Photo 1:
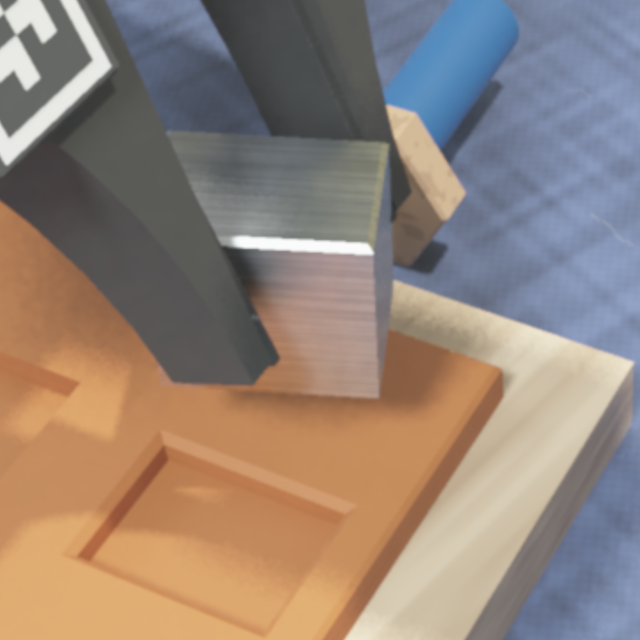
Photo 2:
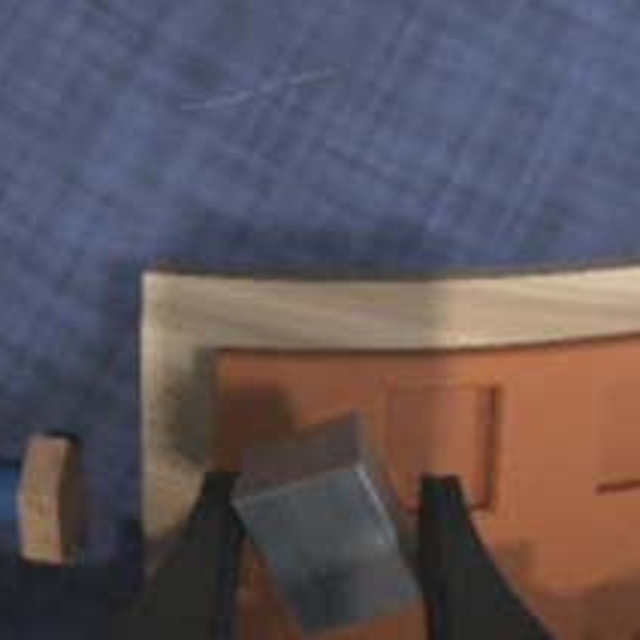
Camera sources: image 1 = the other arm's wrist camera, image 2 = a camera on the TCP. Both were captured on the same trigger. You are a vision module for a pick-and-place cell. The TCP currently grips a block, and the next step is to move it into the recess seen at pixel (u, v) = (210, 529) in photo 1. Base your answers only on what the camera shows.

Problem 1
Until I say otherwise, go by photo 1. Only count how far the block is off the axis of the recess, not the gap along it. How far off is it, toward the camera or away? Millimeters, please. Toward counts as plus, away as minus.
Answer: -13.3 mm

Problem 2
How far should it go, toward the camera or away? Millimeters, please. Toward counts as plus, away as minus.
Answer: +13.3 mm

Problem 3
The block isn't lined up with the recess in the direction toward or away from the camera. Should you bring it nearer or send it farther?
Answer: Nearer

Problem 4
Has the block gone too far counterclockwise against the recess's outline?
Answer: Yes

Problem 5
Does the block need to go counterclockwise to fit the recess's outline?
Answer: No

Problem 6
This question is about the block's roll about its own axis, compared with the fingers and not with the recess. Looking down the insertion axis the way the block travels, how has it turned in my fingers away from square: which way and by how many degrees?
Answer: Counterclockwise, 23.3 degrees

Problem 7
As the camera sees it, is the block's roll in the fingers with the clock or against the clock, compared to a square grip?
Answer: against the clock

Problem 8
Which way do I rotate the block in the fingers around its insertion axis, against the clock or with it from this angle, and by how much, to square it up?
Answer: With the clock, 23.3°

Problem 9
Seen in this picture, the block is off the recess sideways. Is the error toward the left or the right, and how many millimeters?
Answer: Toward the right, 12.0 mm

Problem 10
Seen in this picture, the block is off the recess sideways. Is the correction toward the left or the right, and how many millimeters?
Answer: Toward the left, 12.0 mm

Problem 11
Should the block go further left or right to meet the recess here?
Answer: left

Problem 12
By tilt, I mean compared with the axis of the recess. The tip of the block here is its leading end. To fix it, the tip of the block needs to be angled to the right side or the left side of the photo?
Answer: It needs to be angled to the right side.

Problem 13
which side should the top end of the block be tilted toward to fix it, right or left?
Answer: left

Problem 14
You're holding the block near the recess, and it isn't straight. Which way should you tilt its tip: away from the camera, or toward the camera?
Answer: away

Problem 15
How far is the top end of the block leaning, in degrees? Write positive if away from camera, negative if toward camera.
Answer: +1.7°

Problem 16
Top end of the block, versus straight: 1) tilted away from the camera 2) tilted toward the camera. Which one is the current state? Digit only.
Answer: 1
